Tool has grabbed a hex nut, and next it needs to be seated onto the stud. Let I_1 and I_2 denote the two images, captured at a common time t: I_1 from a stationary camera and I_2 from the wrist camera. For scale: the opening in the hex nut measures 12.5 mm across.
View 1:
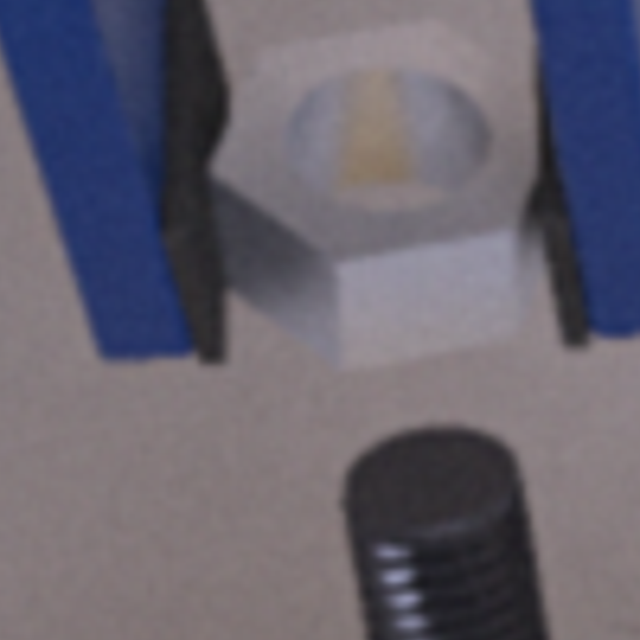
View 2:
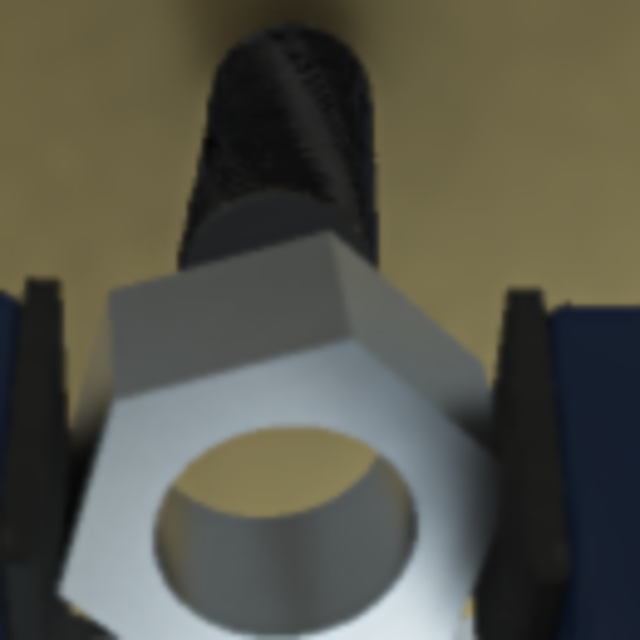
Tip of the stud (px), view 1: (430, 476)
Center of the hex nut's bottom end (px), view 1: (391, 251)
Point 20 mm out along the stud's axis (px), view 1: (387, 228)
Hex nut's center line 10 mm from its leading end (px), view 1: (387, 140)
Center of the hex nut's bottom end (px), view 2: (267, 416)
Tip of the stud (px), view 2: (276, 289)
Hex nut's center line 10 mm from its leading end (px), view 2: (285, 533)
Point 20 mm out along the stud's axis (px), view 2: (265, 427)
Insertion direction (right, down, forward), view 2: [0.08, -0.39, 0.92]
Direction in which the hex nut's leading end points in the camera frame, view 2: [-0.04, -0.55, 0.83]
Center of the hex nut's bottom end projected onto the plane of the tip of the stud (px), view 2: (277, 291)
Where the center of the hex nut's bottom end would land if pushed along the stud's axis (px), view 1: (431, 477)

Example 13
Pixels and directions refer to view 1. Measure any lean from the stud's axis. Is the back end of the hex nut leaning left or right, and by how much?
Right, 5°

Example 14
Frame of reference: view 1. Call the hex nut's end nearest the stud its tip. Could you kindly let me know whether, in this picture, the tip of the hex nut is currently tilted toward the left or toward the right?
The tip is tilted toward the left.

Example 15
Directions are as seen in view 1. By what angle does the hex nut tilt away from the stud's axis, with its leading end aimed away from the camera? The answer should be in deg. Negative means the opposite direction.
+11
